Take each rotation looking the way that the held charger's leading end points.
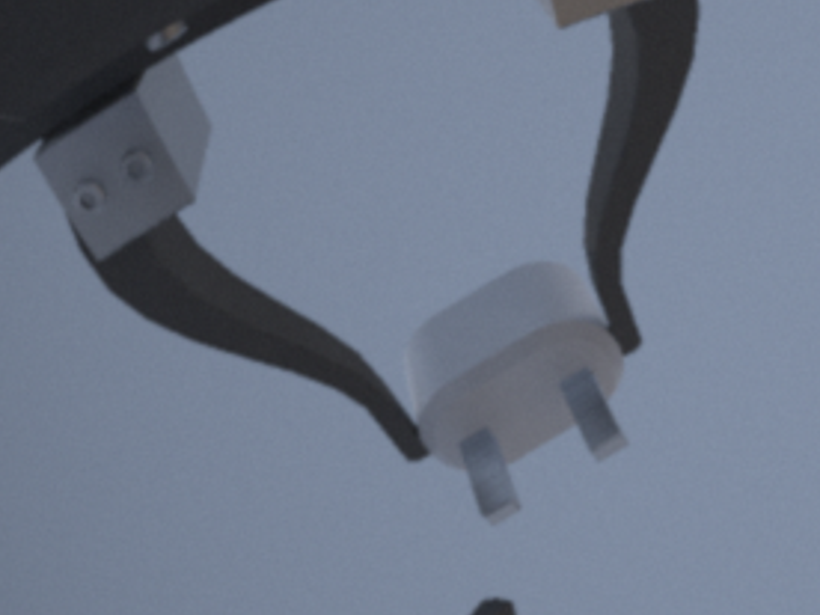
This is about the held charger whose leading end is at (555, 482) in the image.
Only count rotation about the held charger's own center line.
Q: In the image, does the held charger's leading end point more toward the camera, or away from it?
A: Toward
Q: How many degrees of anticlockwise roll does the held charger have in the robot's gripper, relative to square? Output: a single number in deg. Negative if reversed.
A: -6
